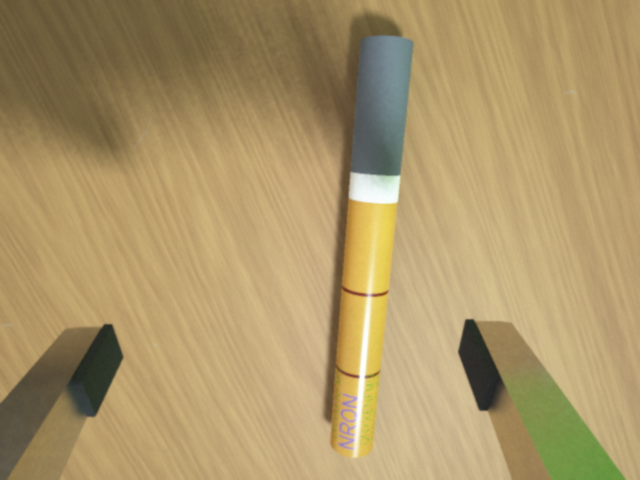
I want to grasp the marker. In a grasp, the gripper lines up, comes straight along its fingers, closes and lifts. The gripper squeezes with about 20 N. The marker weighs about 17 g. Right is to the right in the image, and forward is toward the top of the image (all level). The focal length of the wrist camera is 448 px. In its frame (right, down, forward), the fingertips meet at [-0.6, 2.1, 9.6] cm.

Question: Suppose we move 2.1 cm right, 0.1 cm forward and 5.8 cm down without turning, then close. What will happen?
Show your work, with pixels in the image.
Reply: Open fingertips: [254, 262] and [470, 259]
Their height above the table: 0.8 cm
Way in: clear.
The fingers overlap it by 1.0 cm from their tips.
Width at the pads: 1.5 cm
Once gripped, the pads press on it about 5° from head-on.
Weight: about 17 g
Center of mass: [367, 261]
The pads can hold that.
Answer: It's held firmly, and lifts cleanly.
